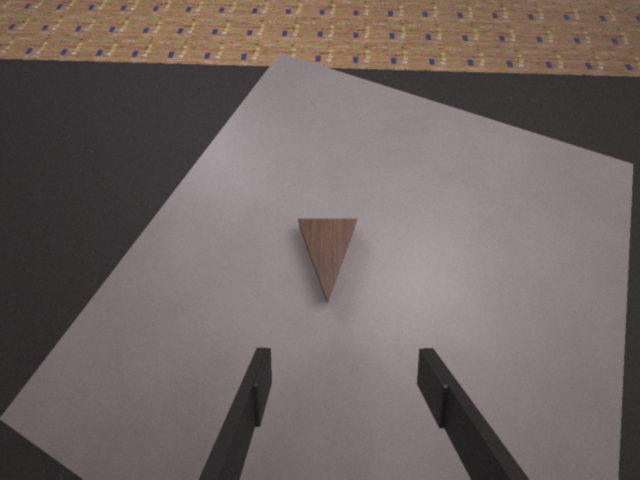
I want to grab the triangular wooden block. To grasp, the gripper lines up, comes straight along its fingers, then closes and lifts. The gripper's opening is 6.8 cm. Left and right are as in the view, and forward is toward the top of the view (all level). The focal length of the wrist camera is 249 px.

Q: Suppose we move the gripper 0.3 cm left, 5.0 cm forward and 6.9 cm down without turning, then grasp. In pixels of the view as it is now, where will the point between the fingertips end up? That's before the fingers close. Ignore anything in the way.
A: (331, 285)

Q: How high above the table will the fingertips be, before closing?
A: 0.7 cm

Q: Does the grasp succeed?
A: Yes.

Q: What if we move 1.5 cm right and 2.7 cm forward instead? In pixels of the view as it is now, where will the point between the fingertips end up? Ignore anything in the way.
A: (373, 305)

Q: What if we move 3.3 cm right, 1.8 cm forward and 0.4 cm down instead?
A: (407, 324)

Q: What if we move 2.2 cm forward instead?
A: (342, 317)

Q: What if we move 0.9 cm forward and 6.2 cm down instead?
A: (336, 339)

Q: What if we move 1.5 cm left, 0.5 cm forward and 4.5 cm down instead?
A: (315, 347)

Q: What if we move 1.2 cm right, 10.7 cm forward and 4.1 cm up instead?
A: (369, 117)

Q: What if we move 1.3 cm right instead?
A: (371, 365)
